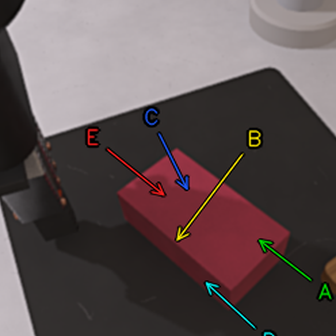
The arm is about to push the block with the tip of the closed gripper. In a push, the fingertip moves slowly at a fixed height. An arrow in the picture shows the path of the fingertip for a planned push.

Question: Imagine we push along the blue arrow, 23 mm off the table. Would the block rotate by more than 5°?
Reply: No.
